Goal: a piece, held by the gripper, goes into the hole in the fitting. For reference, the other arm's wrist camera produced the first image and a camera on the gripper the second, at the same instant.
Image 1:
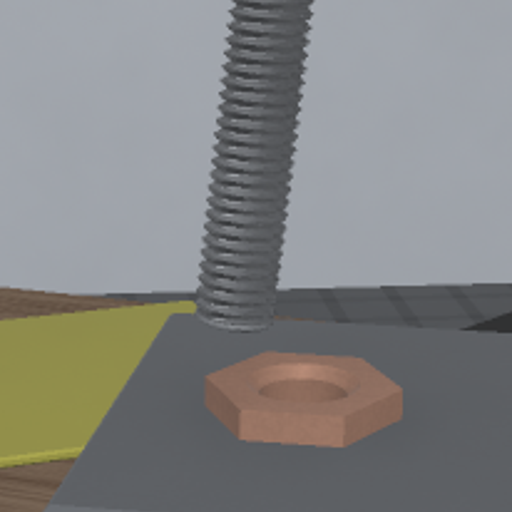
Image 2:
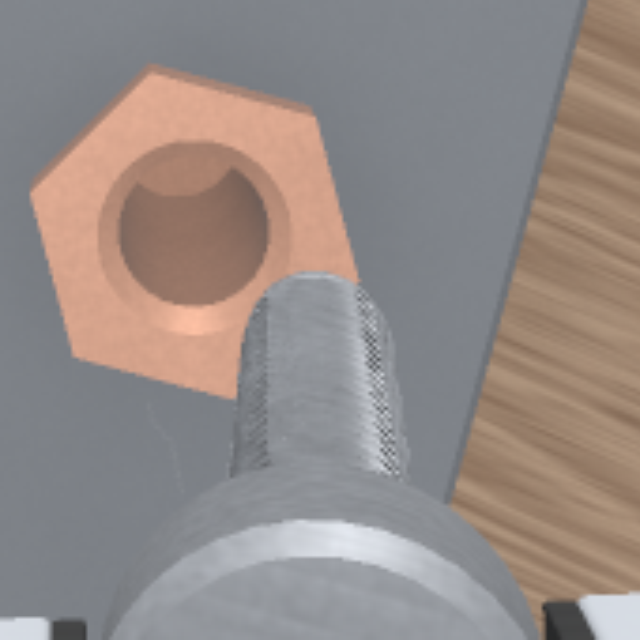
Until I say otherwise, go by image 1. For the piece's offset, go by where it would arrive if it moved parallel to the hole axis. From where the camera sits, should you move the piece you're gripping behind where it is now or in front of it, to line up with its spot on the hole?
In front
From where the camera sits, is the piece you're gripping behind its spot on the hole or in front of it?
Behind
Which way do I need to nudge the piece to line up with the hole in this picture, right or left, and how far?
Right, 10 mm
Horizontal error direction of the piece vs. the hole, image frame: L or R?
L
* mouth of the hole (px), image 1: [303, 382]
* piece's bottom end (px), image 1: [233, 319]
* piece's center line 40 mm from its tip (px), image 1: [266, 46]
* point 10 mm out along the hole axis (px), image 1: [304, 316]
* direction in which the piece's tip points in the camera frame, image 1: [-0.11, 0.95, 0.29]
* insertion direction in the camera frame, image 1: [-0.01, 0.96, 0.29]
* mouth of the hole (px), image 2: [194, 237]
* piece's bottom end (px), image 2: [317, 342]
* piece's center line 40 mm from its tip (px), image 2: [319, 551]
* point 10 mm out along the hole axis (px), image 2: [200, 271]
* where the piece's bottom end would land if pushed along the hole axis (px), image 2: [307, 313]
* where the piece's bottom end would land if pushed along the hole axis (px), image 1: [233, 368]
